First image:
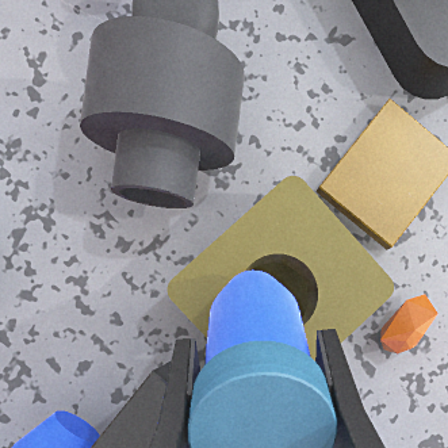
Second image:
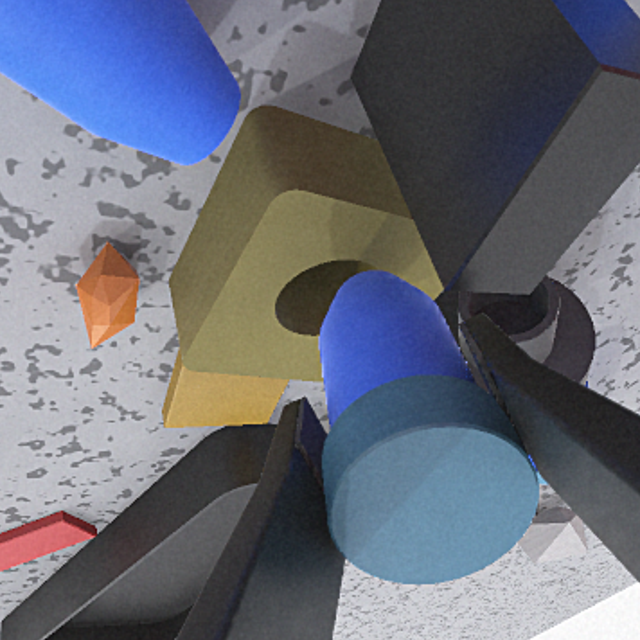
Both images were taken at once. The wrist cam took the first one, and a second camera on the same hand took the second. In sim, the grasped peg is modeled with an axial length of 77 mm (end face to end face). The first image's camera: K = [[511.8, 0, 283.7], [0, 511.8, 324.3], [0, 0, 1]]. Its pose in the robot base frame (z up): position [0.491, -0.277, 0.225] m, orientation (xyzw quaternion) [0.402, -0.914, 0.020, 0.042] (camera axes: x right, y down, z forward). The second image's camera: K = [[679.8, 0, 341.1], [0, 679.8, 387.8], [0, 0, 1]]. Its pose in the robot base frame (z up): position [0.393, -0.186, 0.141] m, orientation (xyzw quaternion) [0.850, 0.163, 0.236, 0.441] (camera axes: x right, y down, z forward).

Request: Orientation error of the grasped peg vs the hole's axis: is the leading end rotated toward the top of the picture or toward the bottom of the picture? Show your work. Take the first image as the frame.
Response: Leading end at (253, 296)
50 mm back along its center line: (258, 371)
If it were straight, that would be at (259, 286)
The difference has a component of 85.9 px toward the bottom of the picture
At about 3.66 px/mm, that's 85.9 / 3.66 = 23.5 mm
Its rear end leans asin(23.5 / 50) = 28° that way, so its leading end points toward the top of the picture
So: up
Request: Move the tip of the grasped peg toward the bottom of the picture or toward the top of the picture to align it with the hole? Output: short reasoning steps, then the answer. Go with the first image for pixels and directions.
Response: Leading end at (253, 296), hole at (278, 293)
Gap along the axis ≈ 8.7 mm
Pushed straight in, it lands at (252, 298)
Its miss has a component of 4.3 px toward the bottom of the picture
Scale that way ≈ 2.61 px/mm
Offset = 4.3 / 2.61 = 1.6 mm
So: up
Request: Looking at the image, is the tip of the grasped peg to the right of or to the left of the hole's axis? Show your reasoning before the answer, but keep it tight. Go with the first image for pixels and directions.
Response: Leading end at (253, 296), hole at (278, 293)
Gap along the axis ≈ 8.7 mm
Pushed straight in, it lands at (252, 298)
Its miss has a component of 25.8 px left
Scale that way ≈ 2.61 px/mm
Offset = 25.8 / 2.61 = 9.9 mm
So: left
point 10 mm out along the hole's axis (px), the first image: (280, 292)
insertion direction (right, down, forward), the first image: [-0.09, 0.00, 1.00]
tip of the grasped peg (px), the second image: (372, 307)
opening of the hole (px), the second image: (331, 300)
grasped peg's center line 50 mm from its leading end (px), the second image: (406, 417)
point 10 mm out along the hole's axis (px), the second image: (340, 329)
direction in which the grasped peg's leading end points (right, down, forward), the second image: [-0.09, -0.53, 0.84]
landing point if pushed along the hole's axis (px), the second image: (363, 282)
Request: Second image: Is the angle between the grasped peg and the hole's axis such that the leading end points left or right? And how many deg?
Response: right, 2°
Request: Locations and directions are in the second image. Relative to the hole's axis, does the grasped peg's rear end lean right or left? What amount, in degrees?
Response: left, 2°
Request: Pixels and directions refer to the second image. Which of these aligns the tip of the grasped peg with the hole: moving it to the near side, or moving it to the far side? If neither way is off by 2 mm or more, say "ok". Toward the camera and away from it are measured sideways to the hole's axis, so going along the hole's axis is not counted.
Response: far side
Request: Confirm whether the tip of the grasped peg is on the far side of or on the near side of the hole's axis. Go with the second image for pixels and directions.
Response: near side
